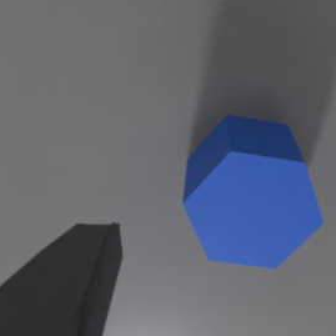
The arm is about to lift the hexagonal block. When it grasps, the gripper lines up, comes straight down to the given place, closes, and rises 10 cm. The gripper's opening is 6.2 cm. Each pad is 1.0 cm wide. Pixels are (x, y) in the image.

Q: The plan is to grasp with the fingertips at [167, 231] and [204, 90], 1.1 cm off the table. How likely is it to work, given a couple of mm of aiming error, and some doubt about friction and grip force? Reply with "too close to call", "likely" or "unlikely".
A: unlikely
